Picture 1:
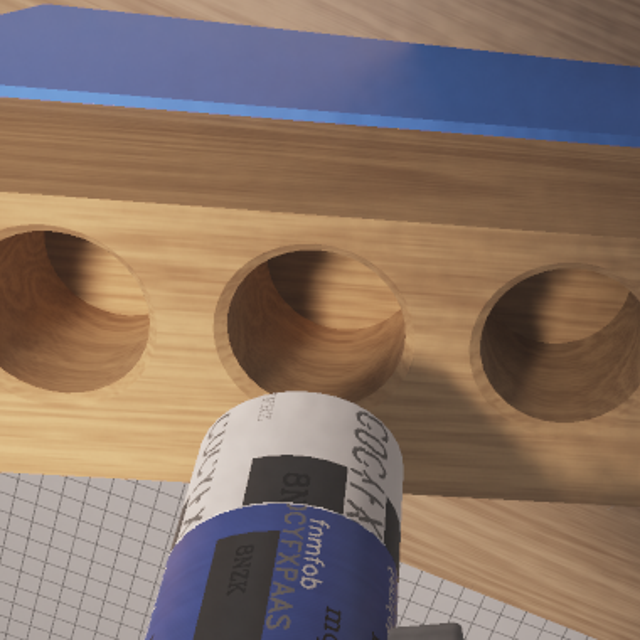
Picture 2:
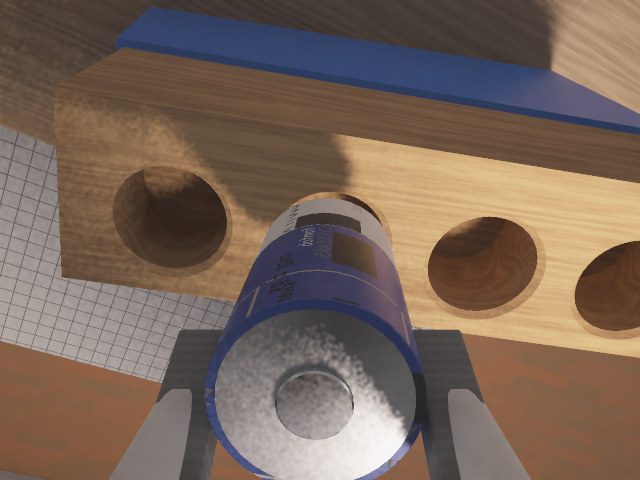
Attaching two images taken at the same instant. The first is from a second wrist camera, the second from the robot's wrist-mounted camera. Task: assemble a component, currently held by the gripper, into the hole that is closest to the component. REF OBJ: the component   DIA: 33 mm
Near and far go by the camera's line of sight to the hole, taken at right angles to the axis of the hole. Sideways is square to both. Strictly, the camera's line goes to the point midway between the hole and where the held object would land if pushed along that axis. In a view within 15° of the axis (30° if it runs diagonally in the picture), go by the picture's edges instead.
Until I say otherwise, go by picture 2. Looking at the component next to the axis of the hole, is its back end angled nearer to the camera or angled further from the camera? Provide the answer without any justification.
nearer
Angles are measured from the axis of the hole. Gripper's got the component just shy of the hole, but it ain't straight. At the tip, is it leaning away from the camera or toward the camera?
Away
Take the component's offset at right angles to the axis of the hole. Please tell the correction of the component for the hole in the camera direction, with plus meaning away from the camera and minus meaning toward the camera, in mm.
+10.2 mm
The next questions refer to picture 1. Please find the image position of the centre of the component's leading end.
[302, 467]
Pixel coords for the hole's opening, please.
[314, 336]
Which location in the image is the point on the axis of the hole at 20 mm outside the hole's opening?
[293, 391]
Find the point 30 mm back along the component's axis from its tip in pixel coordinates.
[277, 623]
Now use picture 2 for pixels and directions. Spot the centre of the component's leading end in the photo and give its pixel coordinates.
[326, 262]
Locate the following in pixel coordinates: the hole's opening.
[329, 246]
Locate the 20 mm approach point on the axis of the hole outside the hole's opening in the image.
[330, 281]
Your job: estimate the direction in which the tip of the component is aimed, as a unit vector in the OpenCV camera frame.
[0.04, -0.30, 0.95]
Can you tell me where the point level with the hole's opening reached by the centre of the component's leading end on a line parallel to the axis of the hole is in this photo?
[325, 215]
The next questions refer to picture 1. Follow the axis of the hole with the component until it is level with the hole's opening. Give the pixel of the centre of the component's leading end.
[329, 383]
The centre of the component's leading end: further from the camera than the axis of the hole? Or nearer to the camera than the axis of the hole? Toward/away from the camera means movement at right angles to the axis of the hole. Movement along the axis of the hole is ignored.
further
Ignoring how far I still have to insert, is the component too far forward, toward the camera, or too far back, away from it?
It's too far back.
